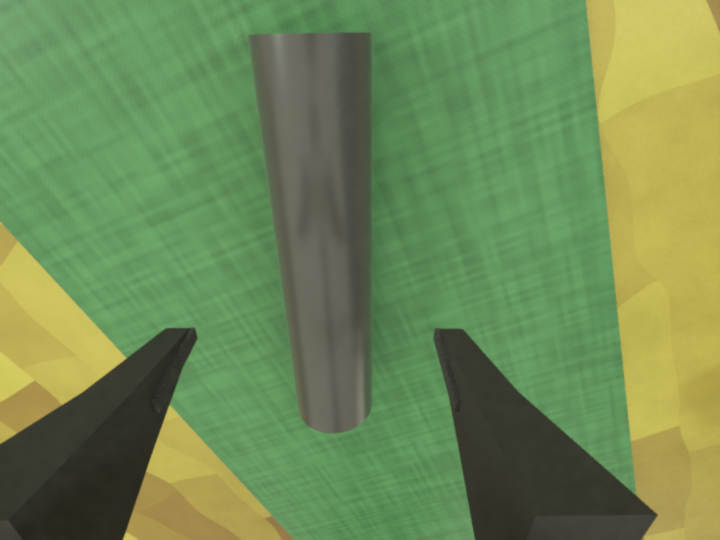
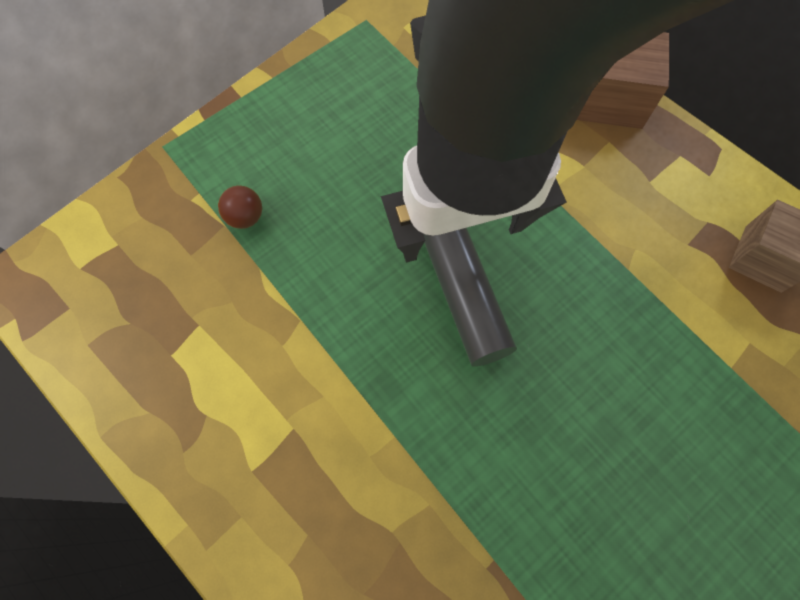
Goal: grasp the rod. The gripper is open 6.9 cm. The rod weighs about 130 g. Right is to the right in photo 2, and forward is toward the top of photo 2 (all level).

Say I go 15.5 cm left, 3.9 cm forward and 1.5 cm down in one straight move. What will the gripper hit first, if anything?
Nothing
